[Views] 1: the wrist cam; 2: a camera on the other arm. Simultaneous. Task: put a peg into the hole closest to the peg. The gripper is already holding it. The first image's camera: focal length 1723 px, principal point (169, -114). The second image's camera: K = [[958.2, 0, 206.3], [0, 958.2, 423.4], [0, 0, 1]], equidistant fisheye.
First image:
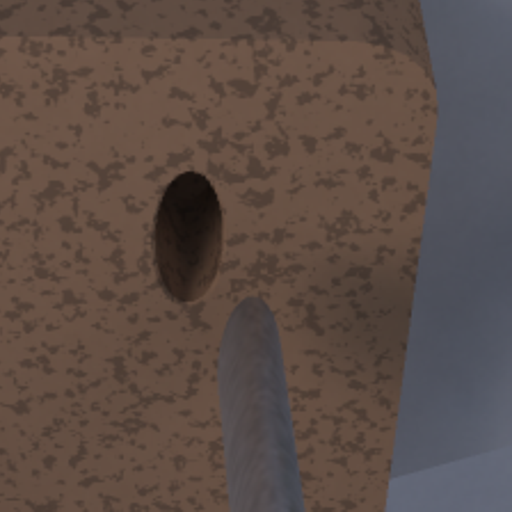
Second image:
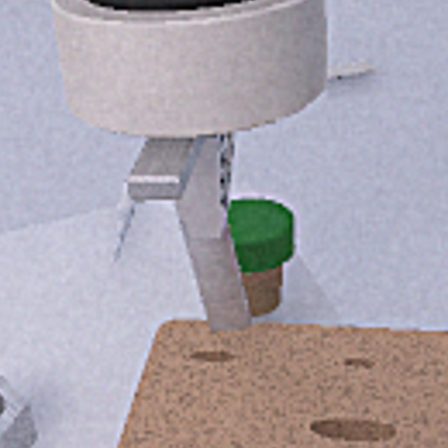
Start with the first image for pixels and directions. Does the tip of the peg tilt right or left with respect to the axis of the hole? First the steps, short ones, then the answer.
Tip at (249, 367)
10 mm back along its center line: (259, 450)
If it were straight, that would be at (253, 465)
The difference has a component of 6.1 px right
At about 12.46 px/mm, that's 6.1 / 12.46 = 0.5 mm
Its rear end leans asin(0.5 / 10) = 3° that way, so its tip points left
Answer: Left
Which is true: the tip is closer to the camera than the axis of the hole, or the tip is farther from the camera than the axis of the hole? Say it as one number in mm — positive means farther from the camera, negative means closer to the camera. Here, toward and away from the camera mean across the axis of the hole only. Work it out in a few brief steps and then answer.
The first image: tip at (249, 367), hole at (189, 241)
The second image: tip at (231, 327), hole at (213, 355)
Let g be the gap along the axis, d the offset away from the first image's camera, and s the offset to the right in the first image
s ≈ 5.0 mm
In the first image it looks 10.6 mm out along the axis: 0.71 g + 0.7 d - 0.02 s = 10.6
In the second image it looks 7.2 mm across the axis (right is positive): 0.98 d + 0.18 s = 7.2
Solving: g = 8.7 mm, d = 6.4 mm
Answer: 6.4
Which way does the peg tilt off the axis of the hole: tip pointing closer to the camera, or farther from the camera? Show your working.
If it were straight, the peg would be seen about 50° from end-on
It's seen about 40° from end-on
Its rear end leans 50 - 40 = 10° closer to the camera, so its tip points farther from the camera
Answer: Farther
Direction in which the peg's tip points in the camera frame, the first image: [-0.04, -0.41, 0.91]
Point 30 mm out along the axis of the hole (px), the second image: (206, 283)
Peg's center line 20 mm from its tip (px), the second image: (218, 277)
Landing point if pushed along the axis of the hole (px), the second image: (233, 346)
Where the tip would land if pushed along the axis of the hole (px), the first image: (246, 291)
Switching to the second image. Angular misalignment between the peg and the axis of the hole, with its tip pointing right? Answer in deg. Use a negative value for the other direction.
9
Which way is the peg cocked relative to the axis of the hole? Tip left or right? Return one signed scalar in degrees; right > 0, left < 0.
9
